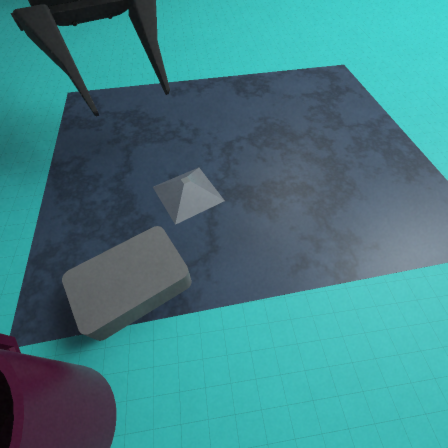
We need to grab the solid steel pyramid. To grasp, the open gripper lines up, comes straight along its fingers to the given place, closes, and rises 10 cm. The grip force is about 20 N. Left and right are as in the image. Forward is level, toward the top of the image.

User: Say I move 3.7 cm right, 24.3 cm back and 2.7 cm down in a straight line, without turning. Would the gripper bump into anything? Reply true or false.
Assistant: true
